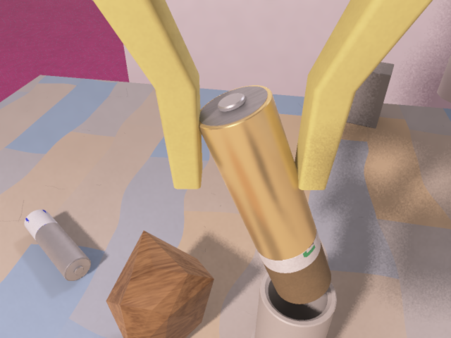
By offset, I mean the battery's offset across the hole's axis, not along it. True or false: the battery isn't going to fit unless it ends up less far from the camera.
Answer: False
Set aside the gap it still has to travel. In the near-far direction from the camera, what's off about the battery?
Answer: It's too near the camera.
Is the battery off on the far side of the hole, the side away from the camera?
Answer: No
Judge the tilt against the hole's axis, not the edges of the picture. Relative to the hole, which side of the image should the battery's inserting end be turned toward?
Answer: Left
